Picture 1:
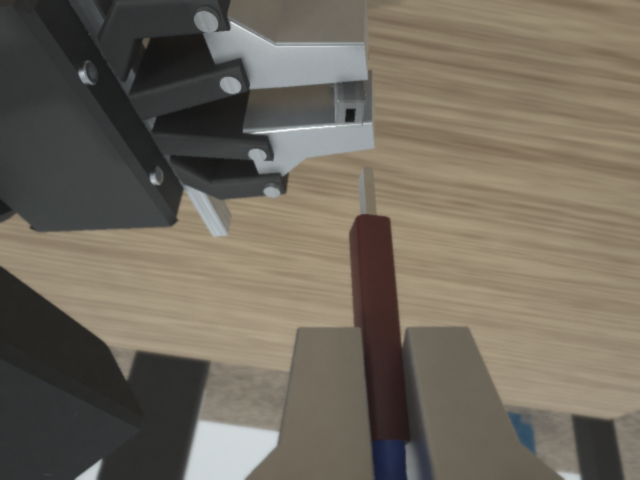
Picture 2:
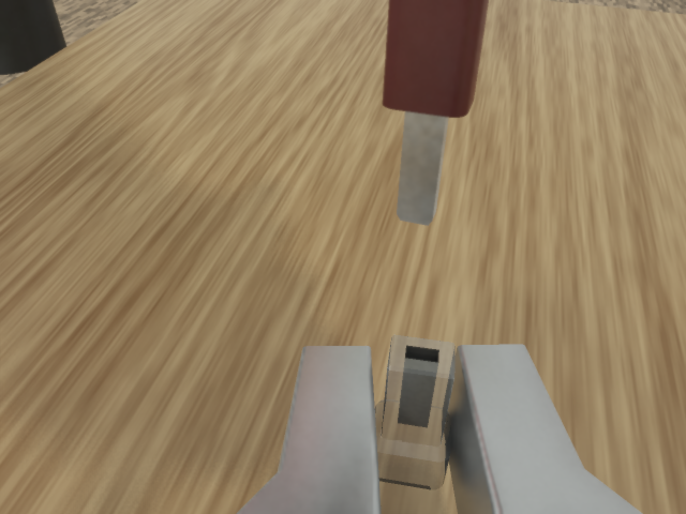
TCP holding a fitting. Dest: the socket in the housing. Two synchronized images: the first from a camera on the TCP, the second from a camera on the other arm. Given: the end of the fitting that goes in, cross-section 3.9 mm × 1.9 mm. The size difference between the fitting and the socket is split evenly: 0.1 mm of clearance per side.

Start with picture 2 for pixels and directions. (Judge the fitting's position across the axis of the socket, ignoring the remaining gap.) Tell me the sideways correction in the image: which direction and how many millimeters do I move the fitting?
Right, 2.7 mm
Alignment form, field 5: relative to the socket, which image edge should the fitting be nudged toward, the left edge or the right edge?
Right edge
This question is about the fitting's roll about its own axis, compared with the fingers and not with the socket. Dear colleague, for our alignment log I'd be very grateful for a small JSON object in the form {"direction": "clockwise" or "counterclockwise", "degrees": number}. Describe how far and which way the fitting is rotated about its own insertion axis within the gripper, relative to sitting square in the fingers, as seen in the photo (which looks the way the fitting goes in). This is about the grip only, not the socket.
{"direction": "clockwise", "degrees": 10}
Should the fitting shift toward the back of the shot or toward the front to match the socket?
Toward the front
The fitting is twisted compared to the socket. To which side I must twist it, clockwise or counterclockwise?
Counterclockwise
